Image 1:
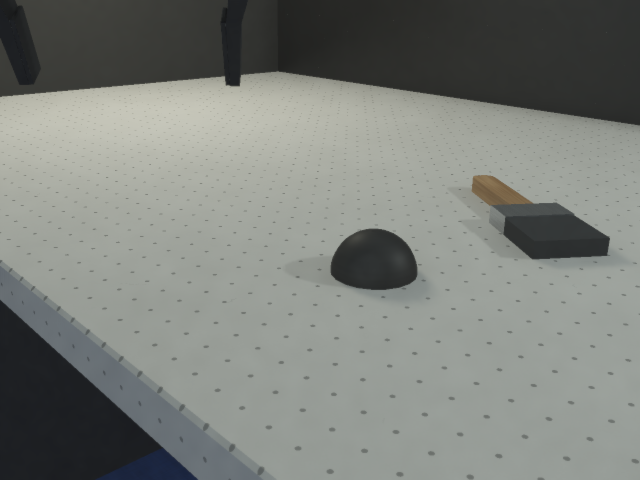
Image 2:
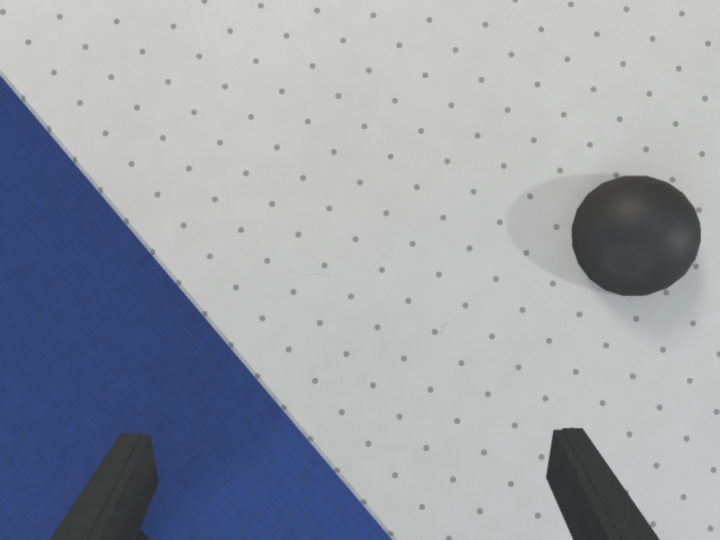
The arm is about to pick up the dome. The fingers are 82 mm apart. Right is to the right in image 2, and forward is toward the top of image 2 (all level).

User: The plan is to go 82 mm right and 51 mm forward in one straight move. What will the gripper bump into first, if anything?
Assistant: Nothing
